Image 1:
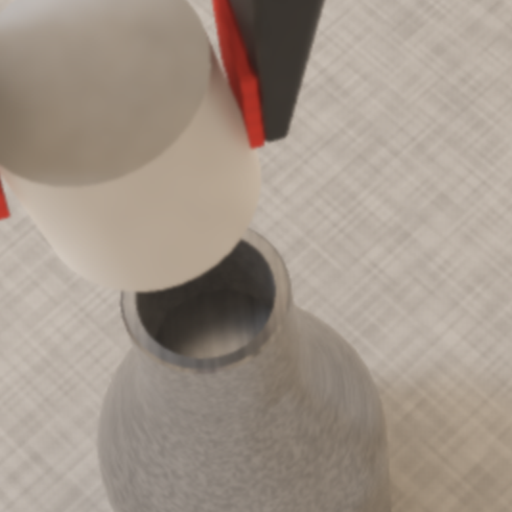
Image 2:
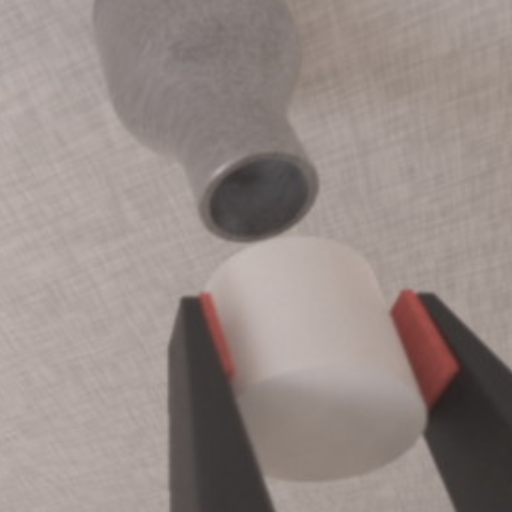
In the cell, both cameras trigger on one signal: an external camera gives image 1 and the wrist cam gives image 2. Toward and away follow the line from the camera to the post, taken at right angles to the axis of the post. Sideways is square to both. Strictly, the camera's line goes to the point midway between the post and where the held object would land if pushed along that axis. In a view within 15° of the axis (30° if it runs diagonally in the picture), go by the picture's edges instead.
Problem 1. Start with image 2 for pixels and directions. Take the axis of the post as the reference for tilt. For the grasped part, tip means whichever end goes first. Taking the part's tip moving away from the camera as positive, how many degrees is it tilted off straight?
3.9°
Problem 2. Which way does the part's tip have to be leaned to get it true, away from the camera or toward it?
Toward
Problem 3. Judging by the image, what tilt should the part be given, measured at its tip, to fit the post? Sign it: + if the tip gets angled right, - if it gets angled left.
-5.7°
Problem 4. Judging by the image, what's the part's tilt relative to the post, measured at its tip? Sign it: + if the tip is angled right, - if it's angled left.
5.7°
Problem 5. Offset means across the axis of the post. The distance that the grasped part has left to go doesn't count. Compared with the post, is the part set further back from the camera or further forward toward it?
Further forward
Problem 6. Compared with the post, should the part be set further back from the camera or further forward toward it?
Further back
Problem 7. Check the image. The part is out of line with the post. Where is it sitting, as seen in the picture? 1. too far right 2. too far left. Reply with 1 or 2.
2
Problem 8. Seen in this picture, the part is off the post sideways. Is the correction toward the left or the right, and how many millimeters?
Toward the right, 2.0 mm
